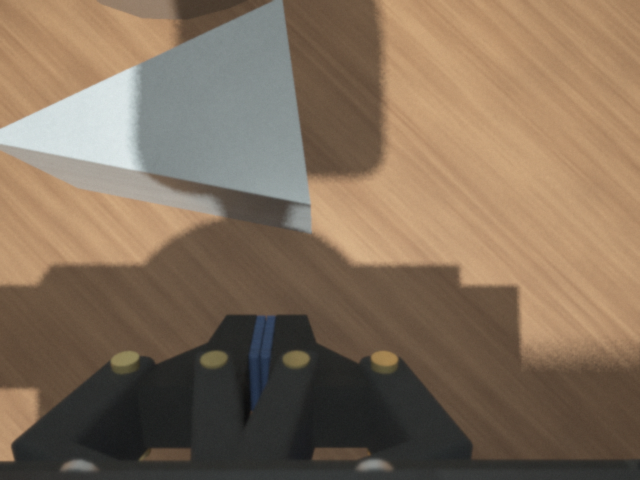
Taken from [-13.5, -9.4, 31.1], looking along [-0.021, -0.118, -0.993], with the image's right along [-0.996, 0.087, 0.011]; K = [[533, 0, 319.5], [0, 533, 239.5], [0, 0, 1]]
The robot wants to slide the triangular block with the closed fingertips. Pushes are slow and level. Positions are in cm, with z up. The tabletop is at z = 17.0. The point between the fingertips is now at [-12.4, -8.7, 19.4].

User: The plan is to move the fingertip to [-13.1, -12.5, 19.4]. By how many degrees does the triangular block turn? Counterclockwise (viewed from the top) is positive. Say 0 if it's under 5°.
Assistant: 27

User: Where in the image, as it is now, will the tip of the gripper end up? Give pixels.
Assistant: [286, 166]
